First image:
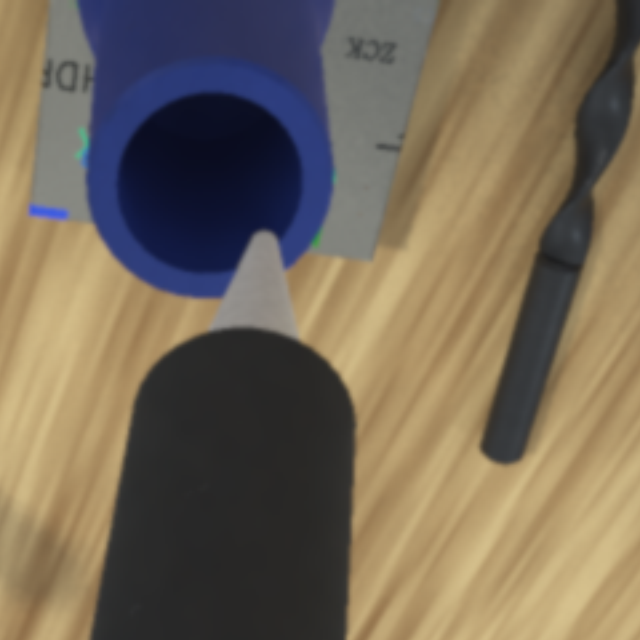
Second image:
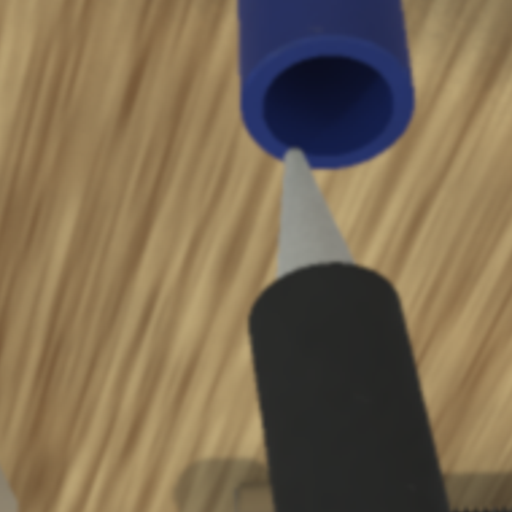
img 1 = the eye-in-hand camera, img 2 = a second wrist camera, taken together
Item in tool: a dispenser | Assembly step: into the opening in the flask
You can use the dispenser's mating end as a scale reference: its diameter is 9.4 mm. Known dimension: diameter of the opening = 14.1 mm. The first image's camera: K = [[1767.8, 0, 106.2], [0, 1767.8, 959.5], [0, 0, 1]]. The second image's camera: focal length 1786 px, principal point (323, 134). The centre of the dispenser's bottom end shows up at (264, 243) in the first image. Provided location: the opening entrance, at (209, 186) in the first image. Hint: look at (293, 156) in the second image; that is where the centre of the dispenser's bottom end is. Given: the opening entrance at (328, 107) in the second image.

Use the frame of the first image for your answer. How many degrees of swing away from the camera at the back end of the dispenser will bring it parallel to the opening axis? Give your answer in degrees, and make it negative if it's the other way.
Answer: 0

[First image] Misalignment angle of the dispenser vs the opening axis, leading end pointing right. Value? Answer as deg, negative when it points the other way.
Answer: 5

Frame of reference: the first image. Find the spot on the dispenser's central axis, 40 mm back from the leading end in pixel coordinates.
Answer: (224, 592)

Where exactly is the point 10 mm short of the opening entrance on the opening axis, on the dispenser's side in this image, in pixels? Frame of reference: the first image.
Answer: (210, 254)

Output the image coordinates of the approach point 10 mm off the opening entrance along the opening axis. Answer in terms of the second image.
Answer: (333, 169)

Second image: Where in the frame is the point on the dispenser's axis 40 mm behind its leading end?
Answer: (351, 455)

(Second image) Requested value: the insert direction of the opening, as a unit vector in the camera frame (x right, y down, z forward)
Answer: [-0.05, -0.65, 0.76]

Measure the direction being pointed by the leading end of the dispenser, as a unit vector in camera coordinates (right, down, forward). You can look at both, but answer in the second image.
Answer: [-0.14, -0.64, 0.76]

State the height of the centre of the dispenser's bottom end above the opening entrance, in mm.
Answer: 7.9 mm

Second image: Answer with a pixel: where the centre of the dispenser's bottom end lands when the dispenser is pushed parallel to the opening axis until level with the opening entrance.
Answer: (291, 107)

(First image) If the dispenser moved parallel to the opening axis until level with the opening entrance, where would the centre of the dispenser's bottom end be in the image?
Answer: (261, 190)
